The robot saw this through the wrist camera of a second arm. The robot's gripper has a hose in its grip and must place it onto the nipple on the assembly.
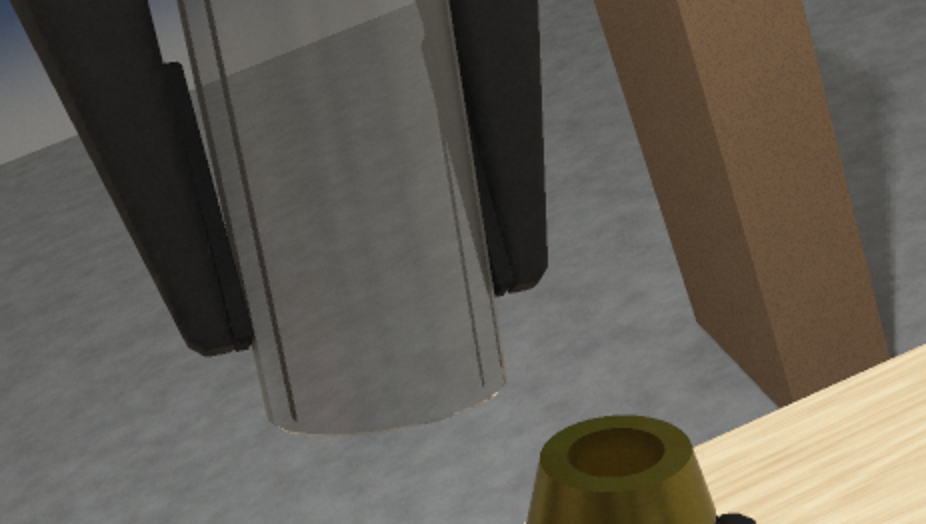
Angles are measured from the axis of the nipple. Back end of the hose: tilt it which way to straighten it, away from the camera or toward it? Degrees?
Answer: Toward the camera, 11°

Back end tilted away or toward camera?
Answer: away

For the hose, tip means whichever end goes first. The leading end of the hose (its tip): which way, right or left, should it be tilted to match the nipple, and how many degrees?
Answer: Left, 2°

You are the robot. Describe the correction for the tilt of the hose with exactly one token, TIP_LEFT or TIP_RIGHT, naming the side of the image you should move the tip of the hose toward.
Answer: TIP_LEFT

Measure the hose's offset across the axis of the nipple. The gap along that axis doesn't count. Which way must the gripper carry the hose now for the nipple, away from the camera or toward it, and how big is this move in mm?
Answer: Toward the camera, 9.9 mm.

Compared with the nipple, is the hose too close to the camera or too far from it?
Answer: Too far
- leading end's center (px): (388, 396)
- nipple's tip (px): (615, 451)
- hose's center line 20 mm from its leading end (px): (345, 161)
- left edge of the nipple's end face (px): (539, 461)
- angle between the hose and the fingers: 24 deg
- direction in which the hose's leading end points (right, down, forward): [0.11, 0.93, 0.35]
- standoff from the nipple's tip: 2.5 mm
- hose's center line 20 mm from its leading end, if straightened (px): (350, 171)
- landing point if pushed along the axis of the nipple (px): (392, 421)
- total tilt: 11 deg
